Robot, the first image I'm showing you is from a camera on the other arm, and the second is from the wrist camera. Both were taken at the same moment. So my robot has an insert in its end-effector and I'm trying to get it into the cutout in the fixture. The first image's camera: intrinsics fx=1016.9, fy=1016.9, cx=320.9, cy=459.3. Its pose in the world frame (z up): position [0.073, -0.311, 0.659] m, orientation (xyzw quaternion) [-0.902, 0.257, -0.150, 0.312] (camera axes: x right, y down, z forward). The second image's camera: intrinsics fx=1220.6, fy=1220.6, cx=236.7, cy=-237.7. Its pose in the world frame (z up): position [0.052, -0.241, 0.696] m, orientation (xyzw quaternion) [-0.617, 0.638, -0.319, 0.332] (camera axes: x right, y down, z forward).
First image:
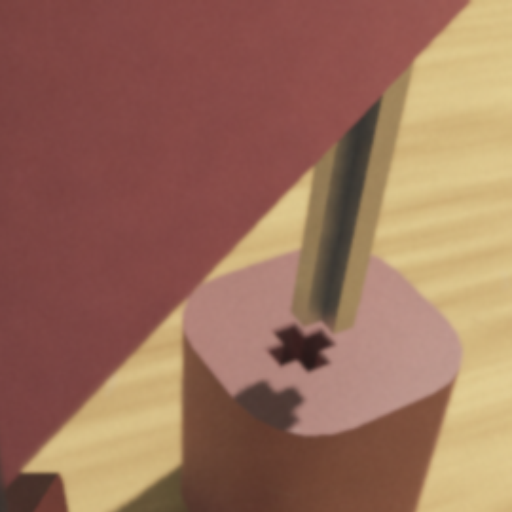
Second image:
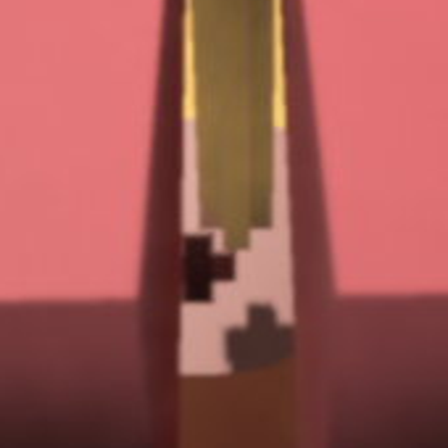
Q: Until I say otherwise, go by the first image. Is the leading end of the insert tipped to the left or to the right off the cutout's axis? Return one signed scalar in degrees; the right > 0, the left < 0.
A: -2

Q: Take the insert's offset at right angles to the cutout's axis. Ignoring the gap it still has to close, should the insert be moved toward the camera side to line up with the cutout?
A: No

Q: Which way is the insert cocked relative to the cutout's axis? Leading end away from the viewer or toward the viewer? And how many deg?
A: 0°
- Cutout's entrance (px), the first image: [300, 346]
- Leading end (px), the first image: [324, 312]
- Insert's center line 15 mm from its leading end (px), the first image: [344, 211]
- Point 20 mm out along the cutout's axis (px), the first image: [317, 222]
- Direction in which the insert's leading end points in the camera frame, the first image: [-0.14, 0.63, 0.76]
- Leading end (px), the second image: [236, 220]
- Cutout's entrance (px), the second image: [198, 267]
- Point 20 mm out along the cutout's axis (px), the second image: [189, 158]
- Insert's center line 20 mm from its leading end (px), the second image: [234, 97]
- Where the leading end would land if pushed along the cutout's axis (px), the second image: [238, 272]
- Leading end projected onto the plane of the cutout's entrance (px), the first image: [315, 371]

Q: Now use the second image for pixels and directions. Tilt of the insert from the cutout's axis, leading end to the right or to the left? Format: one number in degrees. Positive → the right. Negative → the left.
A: -1
